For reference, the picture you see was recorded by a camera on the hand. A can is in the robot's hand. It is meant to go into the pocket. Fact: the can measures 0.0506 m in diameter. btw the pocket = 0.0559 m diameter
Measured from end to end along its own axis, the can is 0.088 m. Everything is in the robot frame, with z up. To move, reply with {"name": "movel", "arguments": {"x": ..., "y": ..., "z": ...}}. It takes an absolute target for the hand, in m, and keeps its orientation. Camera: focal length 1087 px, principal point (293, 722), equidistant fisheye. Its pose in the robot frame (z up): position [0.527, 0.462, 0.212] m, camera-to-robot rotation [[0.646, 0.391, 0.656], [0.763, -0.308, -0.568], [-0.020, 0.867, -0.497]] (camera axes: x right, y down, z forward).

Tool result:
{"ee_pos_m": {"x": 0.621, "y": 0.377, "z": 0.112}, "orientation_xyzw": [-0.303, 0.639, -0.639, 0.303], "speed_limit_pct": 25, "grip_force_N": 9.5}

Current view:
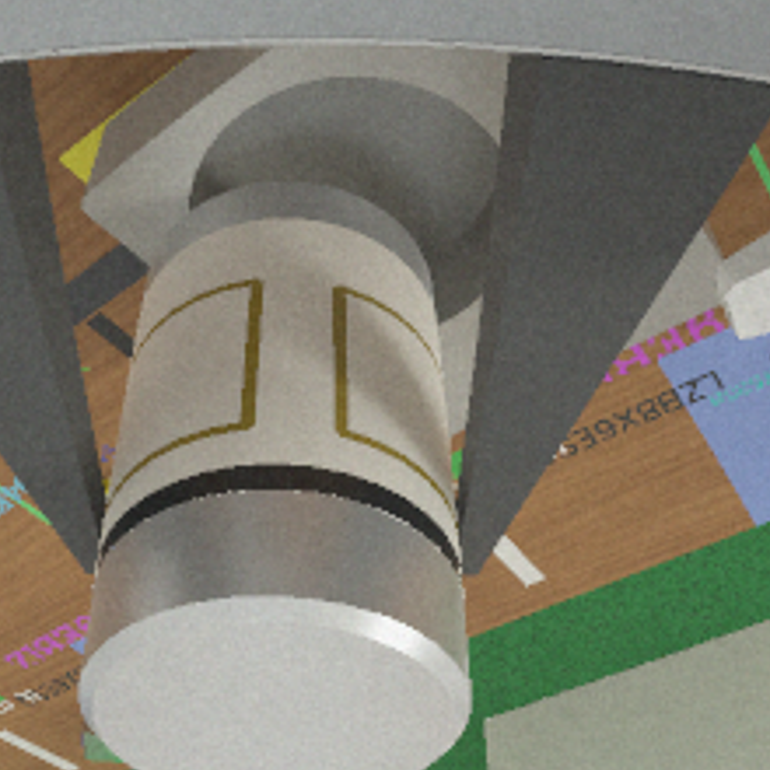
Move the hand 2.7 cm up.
{"name": "movel", "arguments": {"x": 0.621, "y": 0.377, "z": 0.139}}
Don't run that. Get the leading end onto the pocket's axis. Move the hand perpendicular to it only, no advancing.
{"name": "movel", "arguments": {"x": 0.616, "y": 0.396, "z": 0.112}}
